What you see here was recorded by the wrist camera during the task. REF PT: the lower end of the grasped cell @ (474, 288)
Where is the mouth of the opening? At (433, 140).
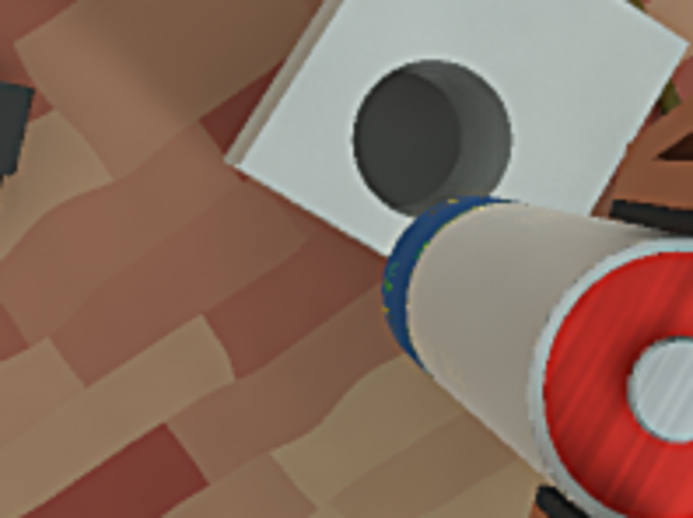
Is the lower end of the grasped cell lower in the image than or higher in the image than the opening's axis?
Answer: Lower
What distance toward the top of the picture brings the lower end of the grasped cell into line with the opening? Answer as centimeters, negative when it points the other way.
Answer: 1.7
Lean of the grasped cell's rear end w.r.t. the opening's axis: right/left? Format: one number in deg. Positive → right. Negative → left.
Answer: 0
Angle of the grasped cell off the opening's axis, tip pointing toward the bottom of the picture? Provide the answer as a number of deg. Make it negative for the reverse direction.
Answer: 0
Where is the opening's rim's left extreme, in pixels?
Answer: (352, 140)
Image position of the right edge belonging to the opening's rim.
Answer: (512, 139)
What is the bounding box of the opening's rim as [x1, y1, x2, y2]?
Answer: [352, 59, 511, 219]
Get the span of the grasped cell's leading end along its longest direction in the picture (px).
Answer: 187 px
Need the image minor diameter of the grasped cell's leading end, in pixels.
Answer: 179 px
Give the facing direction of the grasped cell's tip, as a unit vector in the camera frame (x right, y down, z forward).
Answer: [-0.30, 0.00, 0.95]
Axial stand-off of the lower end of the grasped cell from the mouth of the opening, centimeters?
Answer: Unclear when looking along the axis: roughly 2.2 to 4.4 cm. A side view would settle it.
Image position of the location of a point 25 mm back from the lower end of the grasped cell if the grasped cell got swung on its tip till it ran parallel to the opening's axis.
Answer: (526, 313)
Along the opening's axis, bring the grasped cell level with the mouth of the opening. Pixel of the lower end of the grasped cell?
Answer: (416, 259)
